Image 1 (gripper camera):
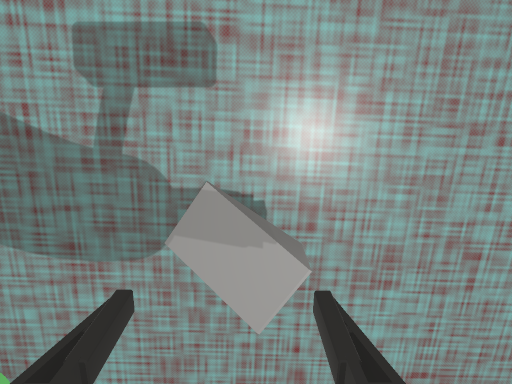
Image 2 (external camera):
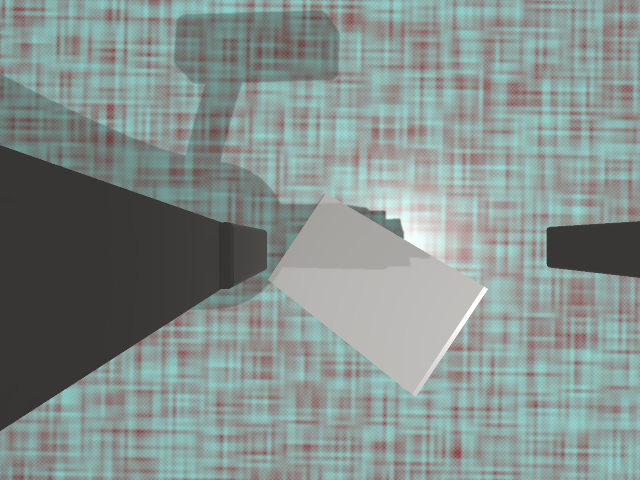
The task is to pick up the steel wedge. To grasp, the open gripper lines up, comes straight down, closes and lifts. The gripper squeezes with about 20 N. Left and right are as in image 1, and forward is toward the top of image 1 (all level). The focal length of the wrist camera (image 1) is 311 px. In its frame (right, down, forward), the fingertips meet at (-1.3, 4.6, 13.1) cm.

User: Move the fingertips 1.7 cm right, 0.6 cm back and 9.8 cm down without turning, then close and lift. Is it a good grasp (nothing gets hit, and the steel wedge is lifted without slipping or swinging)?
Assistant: No.

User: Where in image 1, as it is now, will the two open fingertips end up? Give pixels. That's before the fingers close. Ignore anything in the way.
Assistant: (207, 227) and (310, 228)

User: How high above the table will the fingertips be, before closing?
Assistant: 0.2 cm
